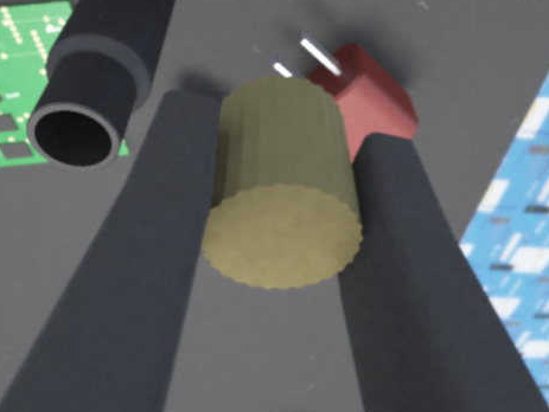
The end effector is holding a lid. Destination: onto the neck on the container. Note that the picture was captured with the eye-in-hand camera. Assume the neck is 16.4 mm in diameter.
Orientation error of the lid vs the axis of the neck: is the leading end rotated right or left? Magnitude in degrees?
0°
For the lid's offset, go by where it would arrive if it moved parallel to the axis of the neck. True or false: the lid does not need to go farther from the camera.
False
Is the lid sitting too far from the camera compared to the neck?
No
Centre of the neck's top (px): (73, 139)
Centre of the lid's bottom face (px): (279, 130)
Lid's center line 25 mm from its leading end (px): (281, 235)
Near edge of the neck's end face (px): (74, 104)
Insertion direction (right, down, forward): [-0.05, -0.66, 0.75]
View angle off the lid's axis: 39°
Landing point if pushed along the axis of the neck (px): (279, 129)
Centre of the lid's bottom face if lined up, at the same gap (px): (73, 140)
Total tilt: 0°
